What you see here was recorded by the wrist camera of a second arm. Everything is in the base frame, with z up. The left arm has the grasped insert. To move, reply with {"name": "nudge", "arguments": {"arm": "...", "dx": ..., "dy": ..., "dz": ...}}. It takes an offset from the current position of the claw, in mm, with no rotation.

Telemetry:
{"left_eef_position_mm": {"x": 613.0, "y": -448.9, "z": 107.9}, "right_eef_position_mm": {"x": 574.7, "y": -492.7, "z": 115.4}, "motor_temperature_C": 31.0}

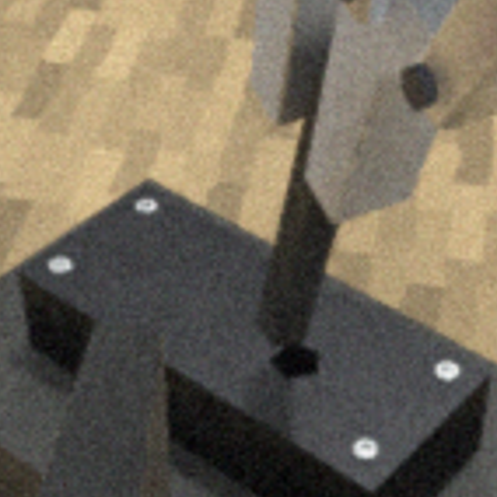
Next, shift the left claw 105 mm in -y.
{"name": "nudge", "arguments": {"arm": "left", "dx": 0.0, "dy": -105.0, "dz": 0.0}}
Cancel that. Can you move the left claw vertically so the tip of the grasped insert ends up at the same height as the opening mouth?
{"name": "nudge", "arguments": {"arm": "left", "dx": 0.0, "dy": 0.0, "dz": -10.5}}
